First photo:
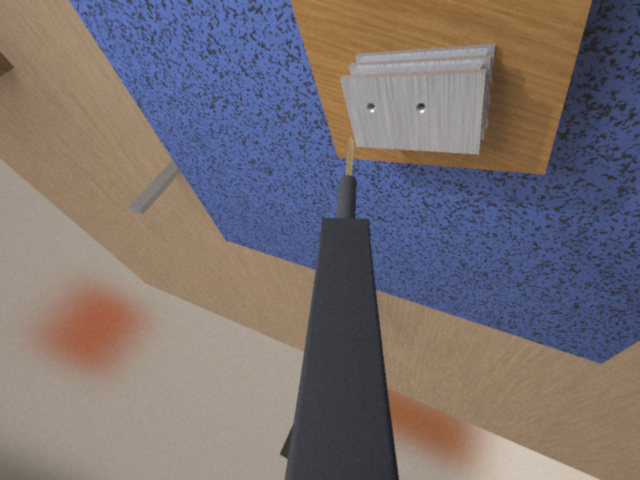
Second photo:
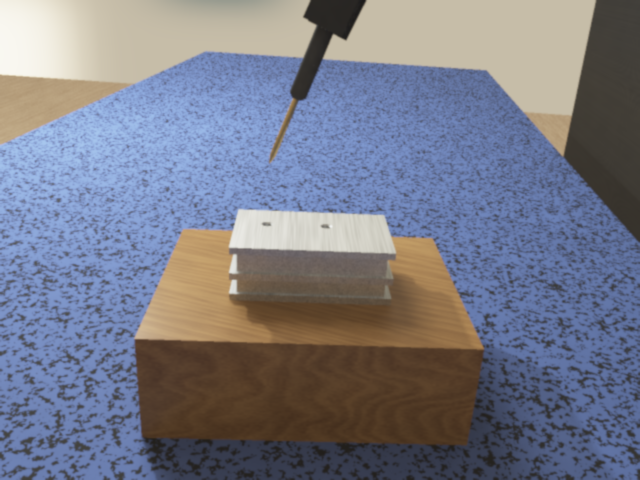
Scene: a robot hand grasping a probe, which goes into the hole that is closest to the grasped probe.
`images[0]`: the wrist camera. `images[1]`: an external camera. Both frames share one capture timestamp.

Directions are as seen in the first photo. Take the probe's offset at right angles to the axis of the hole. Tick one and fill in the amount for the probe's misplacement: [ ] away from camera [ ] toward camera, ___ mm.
Toward camera, 2 mm

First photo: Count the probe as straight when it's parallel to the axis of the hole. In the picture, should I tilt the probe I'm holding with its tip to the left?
No

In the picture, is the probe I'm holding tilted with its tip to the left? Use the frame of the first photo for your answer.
Yes

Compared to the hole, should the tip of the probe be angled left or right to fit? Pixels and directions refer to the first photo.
Right.

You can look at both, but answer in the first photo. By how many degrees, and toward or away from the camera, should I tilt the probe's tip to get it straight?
13 degrees, toward the camera.

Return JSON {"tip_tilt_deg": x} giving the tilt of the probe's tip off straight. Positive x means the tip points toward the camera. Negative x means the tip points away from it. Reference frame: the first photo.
{"tip_tilt_deg": -13}

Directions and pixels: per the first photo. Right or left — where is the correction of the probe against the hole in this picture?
Right

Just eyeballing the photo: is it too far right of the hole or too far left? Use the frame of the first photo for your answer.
It's too far left.
